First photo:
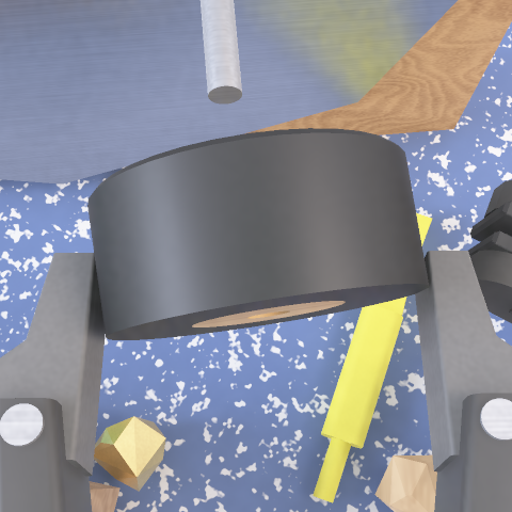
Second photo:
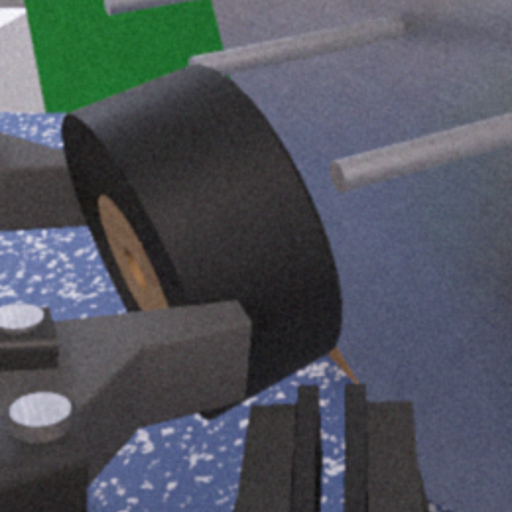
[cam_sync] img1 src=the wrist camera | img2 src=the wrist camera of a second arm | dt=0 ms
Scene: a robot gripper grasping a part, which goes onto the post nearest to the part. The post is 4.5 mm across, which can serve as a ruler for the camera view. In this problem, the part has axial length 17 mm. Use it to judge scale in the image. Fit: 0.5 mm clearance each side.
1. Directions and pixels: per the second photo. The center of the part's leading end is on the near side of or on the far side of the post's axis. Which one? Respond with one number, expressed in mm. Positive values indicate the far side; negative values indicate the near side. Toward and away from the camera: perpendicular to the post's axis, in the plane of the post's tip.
-1.5

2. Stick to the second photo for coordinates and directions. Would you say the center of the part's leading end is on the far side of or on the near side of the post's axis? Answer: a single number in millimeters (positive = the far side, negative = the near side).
-1.5

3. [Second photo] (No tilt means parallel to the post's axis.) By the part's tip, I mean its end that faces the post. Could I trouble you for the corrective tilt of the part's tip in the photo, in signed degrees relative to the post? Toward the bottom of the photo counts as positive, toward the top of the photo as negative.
+9°

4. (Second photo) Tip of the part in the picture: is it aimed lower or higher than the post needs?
higher

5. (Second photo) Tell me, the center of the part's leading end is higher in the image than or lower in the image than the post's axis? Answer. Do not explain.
lower

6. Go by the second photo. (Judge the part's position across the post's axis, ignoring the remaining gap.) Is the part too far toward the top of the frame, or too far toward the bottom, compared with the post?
Too far toward the bottom
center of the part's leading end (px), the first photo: [248, 183]
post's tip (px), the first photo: [225, 95]
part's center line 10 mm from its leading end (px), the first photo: [260, 259]
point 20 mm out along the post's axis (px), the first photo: [237, 239]
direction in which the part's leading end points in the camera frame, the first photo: [-0.16, -0.98, 0.08]
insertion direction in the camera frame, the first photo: [-0.10, -0.97, 0.23]
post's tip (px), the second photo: [337, 177]
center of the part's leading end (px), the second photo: [258, 210]
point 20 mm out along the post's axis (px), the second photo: [196, 216]
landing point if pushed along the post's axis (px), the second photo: [344, 185]
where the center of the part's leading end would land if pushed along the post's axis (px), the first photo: [239, 96]

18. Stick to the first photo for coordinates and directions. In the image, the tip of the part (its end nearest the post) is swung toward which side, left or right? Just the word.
left

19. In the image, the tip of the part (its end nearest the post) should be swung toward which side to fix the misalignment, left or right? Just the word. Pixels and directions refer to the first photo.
right
